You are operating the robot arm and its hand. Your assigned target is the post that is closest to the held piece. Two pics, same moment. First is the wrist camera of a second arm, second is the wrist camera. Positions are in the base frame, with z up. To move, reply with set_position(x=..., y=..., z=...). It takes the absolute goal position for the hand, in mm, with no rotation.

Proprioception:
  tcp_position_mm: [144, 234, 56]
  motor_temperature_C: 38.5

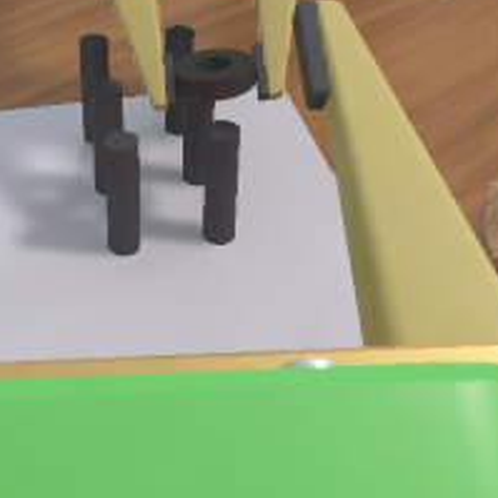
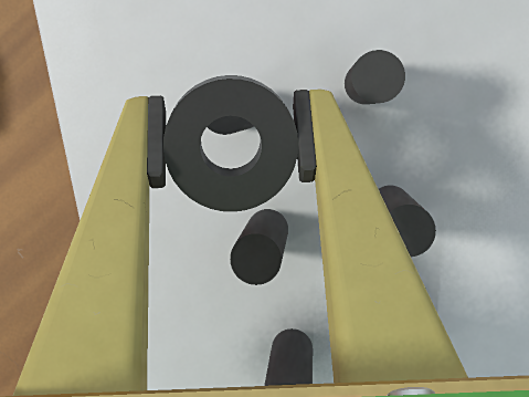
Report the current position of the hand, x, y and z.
[144, 234, 56]
